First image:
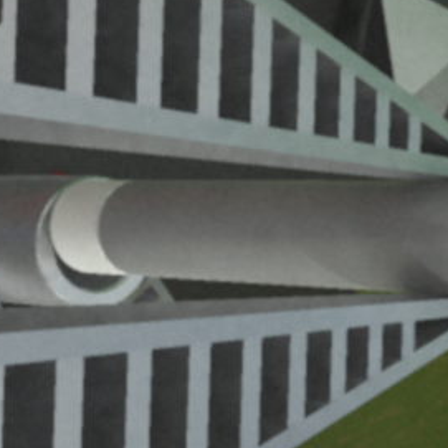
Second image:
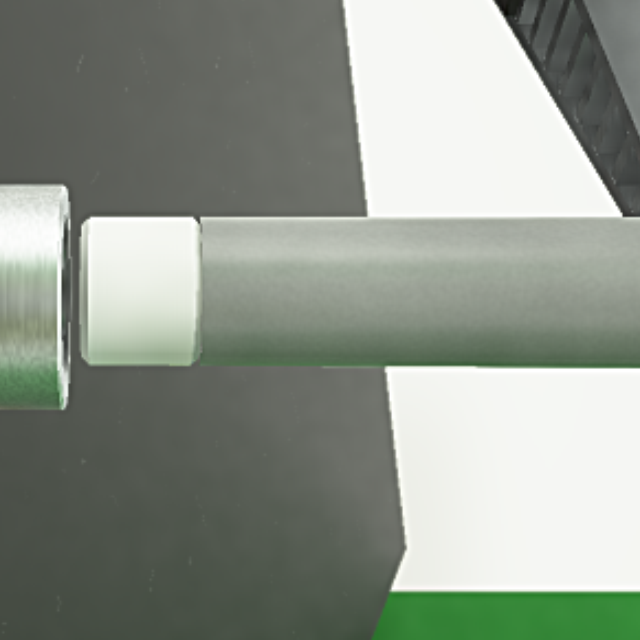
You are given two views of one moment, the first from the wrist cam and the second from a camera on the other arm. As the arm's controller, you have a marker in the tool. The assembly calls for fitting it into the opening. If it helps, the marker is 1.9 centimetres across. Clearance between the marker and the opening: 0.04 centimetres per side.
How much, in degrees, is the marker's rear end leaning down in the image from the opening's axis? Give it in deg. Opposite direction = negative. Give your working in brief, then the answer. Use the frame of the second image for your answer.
Leading end at [82, 290]
50 mm back along its center line: [480, 292]
If it were straight, that would be at [480, 292]
The difference has a component of 0.0 px up in the image
At about 7.94 px/mm, that's 0.0 / 7.94 = 0.0 mm
Its rear end leans asin(0.0 / 50) = 0° that way
Final answer: 0
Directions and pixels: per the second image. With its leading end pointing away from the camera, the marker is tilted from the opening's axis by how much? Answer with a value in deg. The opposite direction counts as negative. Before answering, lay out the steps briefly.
If it were straight, the marker would be seen about 88° from end-on
It's seen about 88° from end-on
Its rear end leans 88 - 88 = 0°
Final answer: 0
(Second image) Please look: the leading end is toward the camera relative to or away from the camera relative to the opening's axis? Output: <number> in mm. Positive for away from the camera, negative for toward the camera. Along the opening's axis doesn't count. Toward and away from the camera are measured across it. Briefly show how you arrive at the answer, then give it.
The second image: leading end at [82, 290], opening at [66, 297]
The first image: leading end at [89, 226], opening at [98, 242]
Let g be the gap along the axis, d the offset away from the second image's camera, and s the offset downward in the second image
s ≈ -0.9 mm
In the second image it looks 2.0 mm out along the axis: 1.0 g + 0.05 d = 2.0
In the first image it looks -3.3 mm across the axis (down is positive): -0.79 d - 0.62 s = -3.3
Solving: g = 1.8 mm, d = 4.9 mm
Final answer: 4.9
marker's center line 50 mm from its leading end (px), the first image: [272, 232]
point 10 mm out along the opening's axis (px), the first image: [131, 244]
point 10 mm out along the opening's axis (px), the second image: [146, 298]
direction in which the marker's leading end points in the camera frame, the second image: [-1.00, 0.00, 0.06]
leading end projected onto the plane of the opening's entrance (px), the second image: [68, 290]
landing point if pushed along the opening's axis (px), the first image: [83, 226]
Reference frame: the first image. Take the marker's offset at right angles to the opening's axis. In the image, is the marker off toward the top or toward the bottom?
Top
